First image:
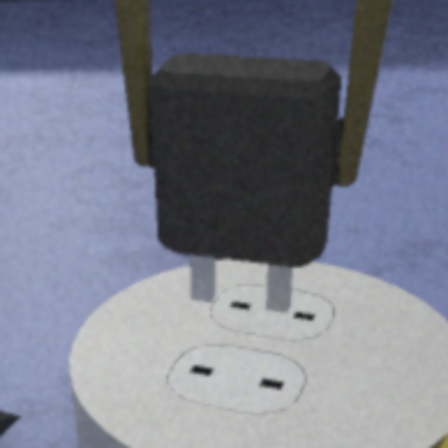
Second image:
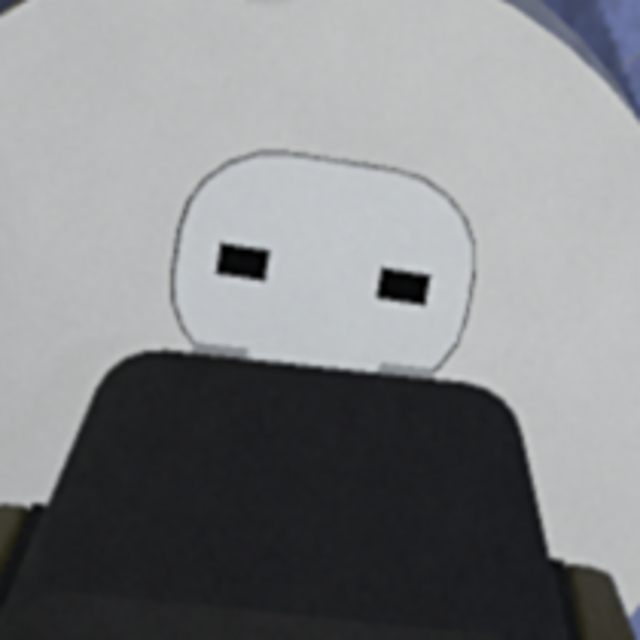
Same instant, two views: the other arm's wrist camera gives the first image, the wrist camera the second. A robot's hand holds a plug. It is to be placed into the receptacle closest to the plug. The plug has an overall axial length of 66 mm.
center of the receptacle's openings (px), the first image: (236, 377)
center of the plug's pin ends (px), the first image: (240, 303)
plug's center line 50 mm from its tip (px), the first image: (243, 131)
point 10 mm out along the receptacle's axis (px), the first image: (237, 349)
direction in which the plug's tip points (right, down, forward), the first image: [0.05, 0.76, 0.64]
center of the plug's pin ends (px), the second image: (312, 369)
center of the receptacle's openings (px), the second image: (323, 274)
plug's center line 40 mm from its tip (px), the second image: (295, 564)
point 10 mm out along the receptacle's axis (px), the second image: (320, 306)
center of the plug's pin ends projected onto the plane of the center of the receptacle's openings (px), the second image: (321, 283)
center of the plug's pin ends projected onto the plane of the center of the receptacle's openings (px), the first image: (237, 374)

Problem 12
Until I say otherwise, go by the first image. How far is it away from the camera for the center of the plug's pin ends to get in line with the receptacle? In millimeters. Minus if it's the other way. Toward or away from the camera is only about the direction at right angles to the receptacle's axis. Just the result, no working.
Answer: -1.3

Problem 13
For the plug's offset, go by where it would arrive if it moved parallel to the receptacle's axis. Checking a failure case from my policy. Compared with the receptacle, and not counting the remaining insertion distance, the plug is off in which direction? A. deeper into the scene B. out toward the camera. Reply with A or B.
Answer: A

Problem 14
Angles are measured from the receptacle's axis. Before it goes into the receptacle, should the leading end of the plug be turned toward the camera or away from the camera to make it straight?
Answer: toward
